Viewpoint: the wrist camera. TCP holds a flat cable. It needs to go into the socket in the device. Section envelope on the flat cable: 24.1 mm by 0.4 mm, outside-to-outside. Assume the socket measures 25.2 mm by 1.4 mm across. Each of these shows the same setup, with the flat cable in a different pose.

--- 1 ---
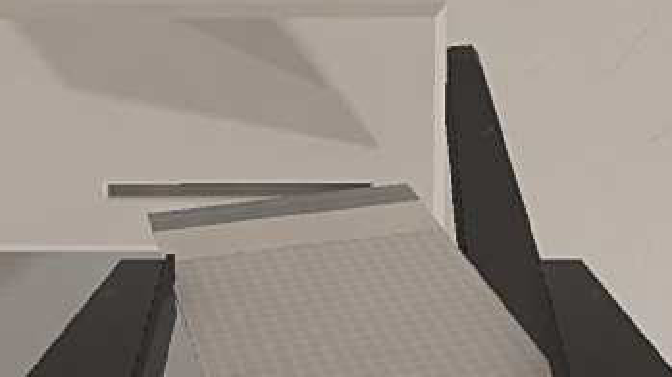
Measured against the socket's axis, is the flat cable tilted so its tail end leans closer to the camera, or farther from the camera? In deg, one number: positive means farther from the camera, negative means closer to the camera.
-3

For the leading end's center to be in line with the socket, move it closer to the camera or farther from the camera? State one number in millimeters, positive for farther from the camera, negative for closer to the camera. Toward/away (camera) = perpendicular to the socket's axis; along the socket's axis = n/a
+2.5
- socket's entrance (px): x=238, y=191
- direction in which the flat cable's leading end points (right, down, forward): [-0.25, -0.20, 0.95]

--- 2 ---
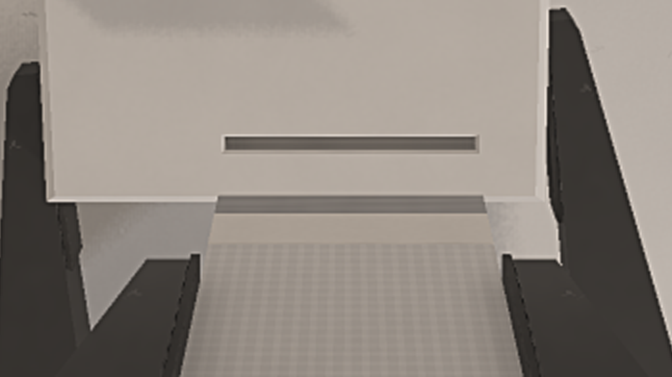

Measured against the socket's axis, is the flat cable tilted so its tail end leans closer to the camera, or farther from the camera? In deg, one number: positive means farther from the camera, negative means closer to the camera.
0

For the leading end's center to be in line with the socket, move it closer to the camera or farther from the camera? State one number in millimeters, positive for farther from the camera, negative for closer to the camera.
0.0
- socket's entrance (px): x=350, y=144
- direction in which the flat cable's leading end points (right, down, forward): [0.02, -0.21, 0.98]

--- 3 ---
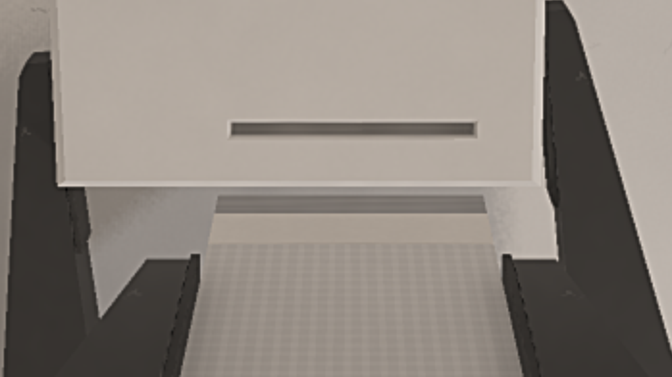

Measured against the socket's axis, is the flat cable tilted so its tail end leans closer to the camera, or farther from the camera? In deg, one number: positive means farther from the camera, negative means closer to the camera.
0

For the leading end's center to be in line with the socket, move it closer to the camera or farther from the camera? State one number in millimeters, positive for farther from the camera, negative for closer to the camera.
+0.1
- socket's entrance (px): x=352, y=129
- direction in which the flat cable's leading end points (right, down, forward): [0.02, -0.21, 0.98]

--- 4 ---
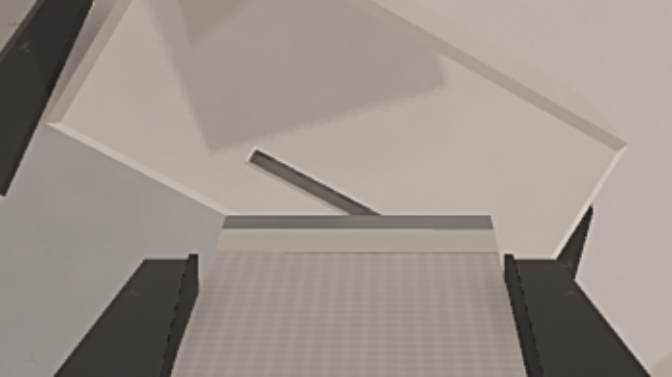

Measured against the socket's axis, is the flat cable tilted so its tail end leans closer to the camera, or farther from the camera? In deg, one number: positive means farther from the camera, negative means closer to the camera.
-9

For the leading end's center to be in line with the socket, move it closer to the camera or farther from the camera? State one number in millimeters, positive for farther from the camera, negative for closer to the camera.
+2.8
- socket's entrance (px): x=365, y=215
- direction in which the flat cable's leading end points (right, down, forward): [0.04, -0.09, 1.00]

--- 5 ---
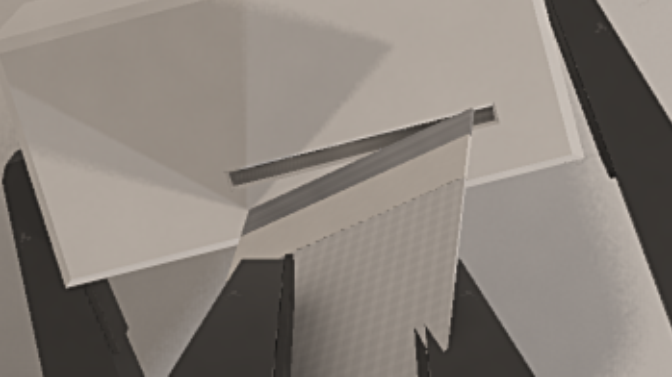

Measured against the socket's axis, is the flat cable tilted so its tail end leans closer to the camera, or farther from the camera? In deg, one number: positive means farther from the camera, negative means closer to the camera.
+16

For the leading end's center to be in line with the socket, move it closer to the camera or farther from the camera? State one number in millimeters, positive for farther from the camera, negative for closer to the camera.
-0.2
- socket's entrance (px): x=361, y=147
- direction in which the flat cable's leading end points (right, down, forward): [0.15, -0.43, 0.89]
